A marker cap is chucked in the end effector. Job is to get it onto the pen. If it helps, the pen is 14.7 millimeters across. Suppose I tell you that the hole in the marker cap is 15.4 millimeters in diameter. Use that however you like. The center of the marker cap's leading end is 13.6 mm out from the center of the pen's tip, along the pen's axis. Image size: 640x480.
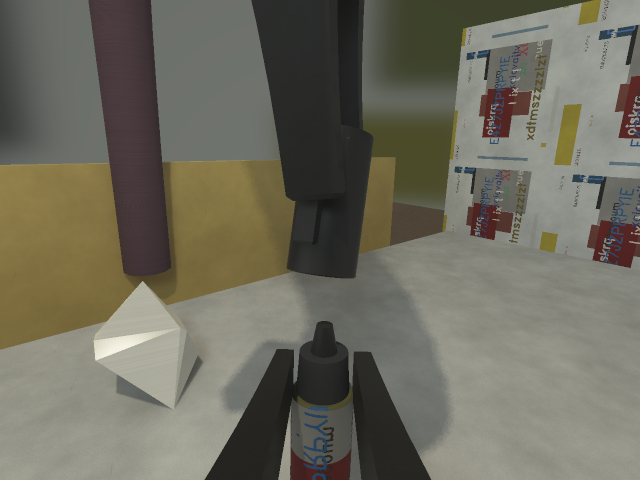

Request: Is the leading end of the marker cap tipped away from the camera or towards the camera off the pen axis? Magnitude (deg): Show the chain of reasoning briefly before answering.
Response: Leading end at [320, 273]
10 mm back along its center line: [325, 235]
If it were straight, that would be at [321, 236]
The difference has a component of 1.7 px away from the camera
At about 0.77 px/mm, that's 1.7 / 0.77 = 2.2 mm
Its back end leans asin(2.2 / 10) = 13° that way, so its leading end points towards the camera
Final answer: 13 degrees towards

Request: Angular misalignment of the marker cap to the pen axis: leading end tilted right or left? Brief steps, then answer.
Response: Leading end at [320, 273]
10 mm back along its center line: [325, 235]
If it were straight, that would be at [321, 236]
The difference has a component of 3.9 px right
At about 3.81 px/mm, that's 3.9 / 3.81 = 1.0 mm
Its back end leans asin(1.0 / 10) = 6° that way, so its leading end points left
Final answer: left

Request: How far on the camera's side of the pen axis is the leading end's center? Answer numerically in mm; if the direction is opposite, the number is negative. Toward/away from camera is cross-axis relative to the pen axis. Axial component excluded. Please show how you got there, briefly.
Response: Leading end at [320, 273], pen at [324, 324]
Gap along the axis ≈ 13.6 mm
Pushed straight on, it lands at [319, 320]
Its miss has a component of 3.5 px away from the camera
Scale that way ≈ 1.59 px/mm
Offset = 3.5 / 1.59 = 2.2 mm
Final answer: -2.2

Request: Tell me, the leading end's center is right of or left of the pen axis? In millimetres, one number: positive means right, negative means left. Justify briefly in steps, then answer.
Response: Leading end at [320, 273], pen at [324, 324]
Gap along the axis ≈ 13.6 mm
Pushed straight on, it lands at [319, 320]
Its miss has a component of 5.1 px left
Scale that way ≈ 3.7 px/mm
Offset = 5.1 / 3.7 = 1.4 mm
Final answer: -1.4
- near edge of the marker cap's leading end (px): [321, 276]
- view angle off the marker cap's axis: 85 degrees
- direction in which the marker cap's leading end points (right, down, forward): [-0.13, 0.99, -0.01]
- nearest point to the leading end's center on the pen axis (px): [326, 275]
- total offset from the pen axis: 2.6 mm
